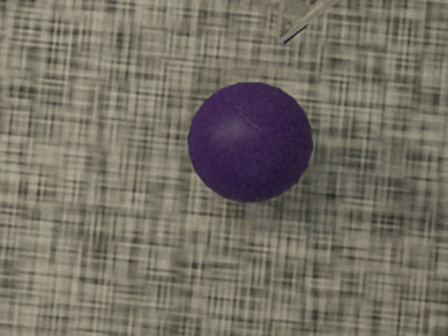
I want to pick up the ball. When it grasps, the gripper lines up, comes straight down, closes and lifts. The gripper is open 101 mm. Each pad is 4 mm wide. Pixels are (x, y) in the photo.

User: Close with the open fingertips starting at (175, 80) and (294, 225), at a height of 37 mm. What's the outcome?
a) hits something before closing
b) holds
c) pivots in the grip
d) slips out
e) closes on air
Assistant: b
